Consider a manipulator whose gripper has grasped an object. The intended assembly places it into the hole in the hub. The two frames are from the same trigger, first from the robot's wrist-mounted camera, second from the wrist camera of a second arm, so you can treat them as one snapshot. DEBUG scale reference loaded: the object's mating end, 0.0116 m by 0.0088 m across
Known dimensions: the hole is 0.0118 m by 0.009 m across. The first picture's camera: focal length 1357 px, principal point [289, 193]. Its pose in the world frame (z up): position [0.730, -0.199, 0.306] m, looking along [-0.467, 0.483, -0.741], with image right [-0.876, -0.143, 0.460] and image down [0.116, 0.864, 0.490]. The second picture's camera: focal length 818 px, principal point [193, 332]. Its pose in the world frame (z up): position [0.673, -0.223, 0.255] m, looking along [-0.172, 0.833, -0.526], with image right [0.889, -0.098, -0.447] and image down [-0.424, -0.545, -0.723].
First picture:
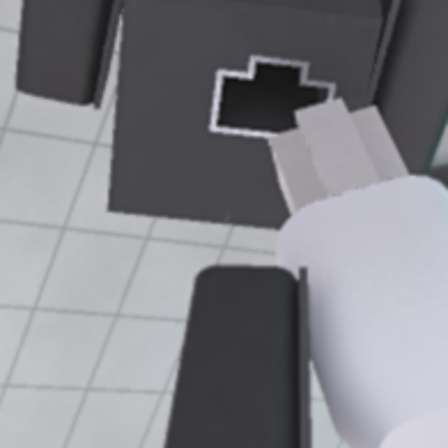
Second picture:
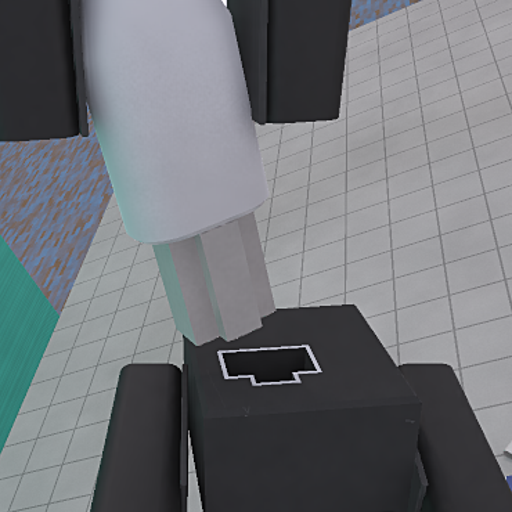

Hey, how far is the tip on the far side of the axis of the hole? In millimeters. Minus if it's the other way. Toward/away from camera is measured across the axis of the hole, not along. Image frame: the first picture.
1
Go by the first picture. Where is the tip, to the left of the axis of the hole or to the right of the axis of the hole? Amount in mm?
Right, 6 mm
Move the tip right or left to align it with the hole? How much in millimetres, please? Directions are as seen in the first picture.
Left, 6 mm
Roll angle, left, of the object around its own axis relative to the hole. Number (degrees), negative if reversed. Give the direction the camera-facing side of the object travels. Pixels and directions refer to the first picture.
19
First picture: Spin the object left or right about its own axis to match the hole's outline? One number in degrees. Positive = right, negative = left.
19
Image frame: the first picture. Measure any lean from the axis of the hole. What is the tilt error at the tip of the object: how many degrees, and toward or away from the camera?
2° toward the camera
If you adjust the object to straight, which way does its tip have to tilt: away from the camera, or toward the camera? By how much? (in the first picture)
Away from the camera, 2 degrees
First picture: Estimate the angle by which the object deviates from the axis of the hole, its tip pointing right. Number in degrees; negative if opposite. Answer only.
-13
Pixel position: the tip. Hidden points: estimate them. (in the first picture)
[326, 144]
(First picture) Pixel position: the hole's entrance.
[272, 107]
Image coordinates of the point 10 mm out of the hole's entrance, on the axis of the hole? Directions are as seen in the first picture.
[272, 159]
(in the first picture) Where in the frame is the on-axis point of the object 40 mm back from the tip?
[445, 420]
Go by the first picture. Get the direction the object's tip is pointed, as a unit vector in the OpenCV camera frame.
[-0.23, -0.60, 0.77]
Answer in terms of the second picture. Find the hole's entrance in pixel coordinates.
[268, 361]
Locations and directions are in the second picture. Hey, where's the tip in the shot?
[226, 321]
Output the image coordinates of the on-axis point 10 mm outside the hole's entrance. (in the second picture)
[269, 294]
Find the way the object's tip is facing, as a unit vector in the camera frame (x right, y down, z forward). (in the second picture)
[0.24, 0.86, 0.45]
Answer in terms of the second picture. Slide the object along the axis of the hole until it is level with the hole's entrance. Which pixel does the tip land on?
[226, 365]
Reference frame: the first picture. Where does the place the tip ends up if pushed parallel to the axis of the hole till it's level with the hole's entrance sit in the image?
[324, 110]
